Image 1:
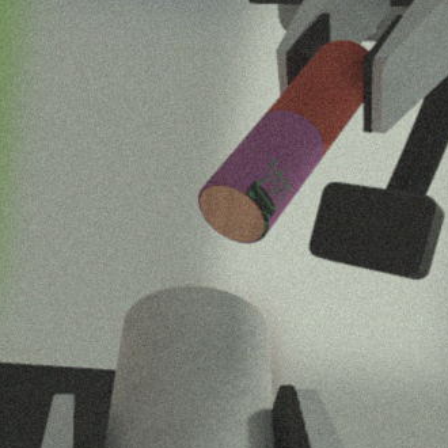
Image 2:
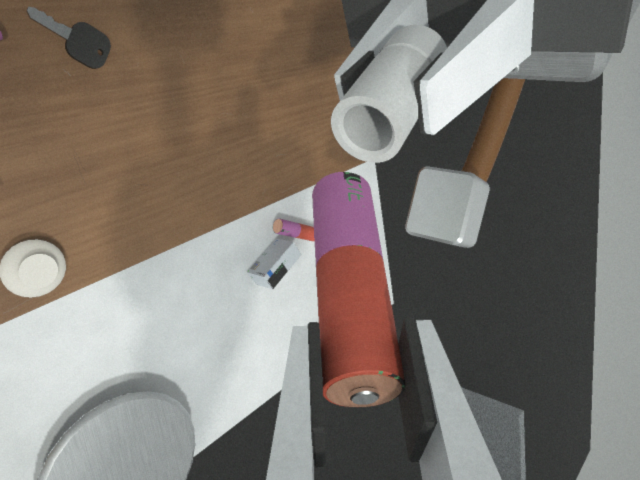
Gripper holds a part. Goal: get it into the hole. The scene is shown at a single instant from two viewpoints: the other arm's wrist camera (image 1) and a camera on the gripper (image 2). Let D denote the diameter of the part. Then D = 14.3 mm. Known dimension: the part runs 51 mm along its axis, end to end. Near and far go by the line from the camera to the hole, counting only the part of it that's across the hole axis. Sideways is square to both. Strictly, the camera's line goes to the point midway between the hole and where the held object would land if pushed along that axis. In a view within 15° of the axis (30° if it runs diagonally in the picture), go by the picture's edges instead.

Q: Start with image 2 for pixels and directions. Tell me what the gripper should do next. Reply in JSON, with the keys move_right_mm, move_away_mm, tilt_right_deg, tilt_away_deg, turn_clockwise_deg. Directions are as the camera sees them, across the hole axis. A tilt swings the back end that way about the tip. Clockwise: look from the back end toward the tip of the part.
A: {"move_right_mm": -3.8, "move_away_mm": 3.6, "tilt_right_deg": -25, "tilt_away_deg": 14, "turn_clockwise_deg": 0}
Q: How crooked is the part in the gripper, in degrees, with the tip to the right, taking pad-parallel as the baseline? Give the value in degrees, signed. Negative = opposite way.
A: 0
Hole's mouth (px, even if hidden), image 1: [194, 334]
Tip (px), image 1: [231, 214]
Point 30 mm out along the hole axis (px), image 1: [202, 202]
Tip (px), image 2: [341, 193]
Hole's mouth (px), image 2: [365, 131]
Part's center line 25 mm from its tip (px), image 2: [350, 275]
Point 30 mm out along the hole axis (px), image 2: [319, 198]
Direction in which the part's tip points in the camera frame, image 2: [-0.05, -0.74, 0.67]
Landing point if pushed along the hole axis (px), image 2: [382, 130]
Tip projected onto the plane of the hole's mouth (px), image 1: [229, 339]
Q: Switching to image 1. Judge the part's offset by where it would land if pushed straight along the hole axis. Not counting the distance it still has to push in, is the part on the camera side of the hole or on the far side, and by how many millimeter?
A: On the far side, 0.9 mm.
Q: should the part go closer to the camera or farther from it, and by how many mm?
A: closer to the camera, 0.9 mm
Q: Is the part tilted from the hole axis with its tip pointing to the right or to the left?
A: Left
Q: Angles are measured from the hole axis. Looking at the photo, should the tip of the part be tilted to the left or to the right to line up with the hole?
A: To the right.
